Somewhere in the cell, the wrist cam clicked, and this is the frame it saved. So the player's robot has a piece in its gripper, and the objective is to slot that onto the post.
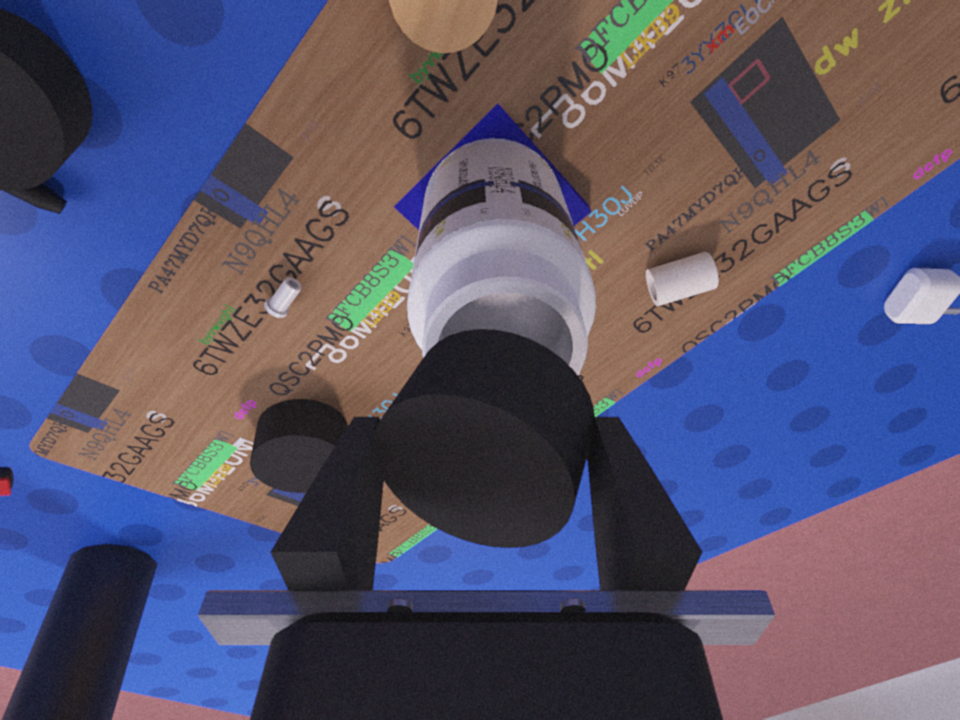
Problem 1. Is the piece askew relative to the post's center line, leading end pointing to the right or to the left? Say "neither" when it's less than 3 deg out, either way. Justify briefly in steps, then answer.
Leading end at (502, 407)
20 mm back along its center line: (479, 455)
If it were straight, that would be at (505, 457)
The difference has a component of 25.9 px to the left
At about 3.84 px/mm, that's 25.9 / 3.84 = 6.7 mm
Its tail end leans asin(6.7 / 20) = 20° that way, so its leading end points to the right
Final answer: Right
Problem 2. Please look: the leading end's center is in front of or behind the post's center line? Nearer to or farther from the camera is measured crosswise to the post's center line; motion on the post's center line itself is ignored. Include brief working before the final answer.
Leading end at (502, 407), post at (505, 352)
Gap along the axis ≈ 16.1 mm
Pushed straight on, it lands at (499, 373)
Its miss has a component of 20.5 px away from the viewer
Scale that way ≈ 2.64 px/mm
Offset = 20.5 / 2.64 = 7.8 mm
Final answer: Behind
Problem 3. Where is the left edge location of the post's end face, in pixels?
(426, 358)
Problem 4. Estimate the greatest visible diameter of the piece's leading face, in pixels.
187
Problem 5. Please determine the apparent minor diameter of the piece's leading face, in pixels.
134
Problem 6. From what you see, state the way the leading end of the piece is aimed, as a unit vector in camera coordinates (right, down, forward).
[0.31, -0.58, 0.75]
